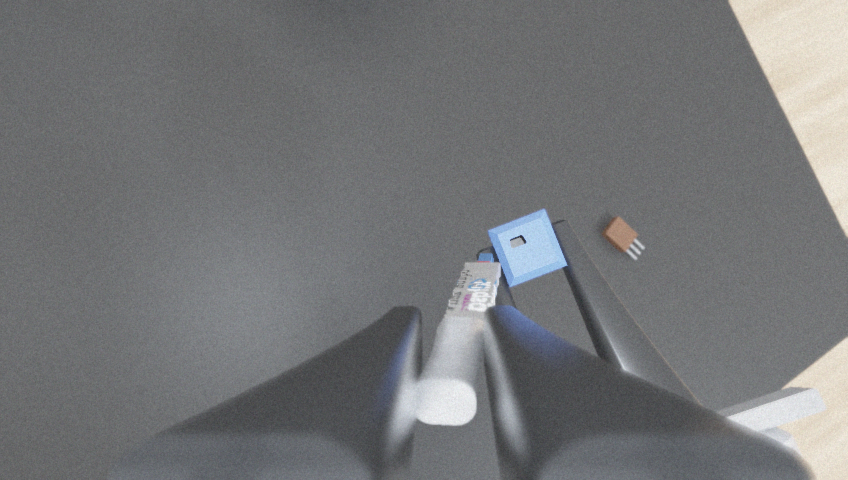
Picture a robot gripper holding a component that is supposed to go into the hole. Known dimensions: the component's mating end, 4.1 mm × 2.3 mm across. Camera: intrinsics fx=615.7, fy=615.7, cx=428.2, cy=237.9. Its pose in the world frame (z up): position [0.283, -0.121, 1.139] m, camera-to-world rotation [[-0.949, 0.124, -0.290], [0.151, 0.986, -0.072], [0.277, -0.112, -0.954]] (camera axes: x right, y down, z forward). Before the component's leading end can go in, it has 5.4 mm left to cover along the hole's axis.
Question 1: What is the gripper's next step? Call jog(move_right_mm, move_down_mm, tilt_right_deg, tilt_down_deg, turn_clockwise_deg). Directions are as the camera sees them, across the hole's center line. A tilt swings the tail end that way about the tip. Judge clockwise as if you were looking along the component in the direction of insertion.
jog(8.9, -4.6, 4, -16, -21)
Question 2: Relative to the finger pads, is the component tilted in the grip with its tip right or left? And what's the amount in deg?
Right, 7.6°
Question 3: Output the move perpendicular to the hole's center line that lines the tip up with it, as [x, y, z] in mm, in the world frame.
[-8.7, -3.2, 3.6]
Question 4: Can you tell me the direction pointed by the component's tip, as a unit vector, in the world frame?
[-0.46, -0.26, -0.85]
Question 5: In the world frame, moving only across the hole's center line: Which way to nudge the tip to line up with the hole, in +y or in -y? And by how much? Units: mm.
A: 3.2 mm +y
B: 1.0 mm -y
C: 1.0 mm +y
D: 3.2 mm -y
D
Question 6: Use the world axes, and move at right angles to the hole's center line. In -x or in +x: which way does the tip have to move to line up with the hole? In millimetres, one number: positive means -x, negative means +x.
8.7
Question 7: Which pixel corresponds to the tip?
[486, 257]
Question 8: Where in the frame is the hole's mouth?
[517, 241]
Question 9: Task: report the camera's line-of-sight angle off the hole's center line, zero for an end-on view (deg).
3.6°
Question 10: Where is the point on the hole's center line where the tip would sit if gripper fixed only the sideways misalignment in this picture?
[518, 240]
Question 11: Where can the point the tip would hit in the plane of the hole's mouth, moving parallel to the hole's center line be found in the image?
[486, 257]
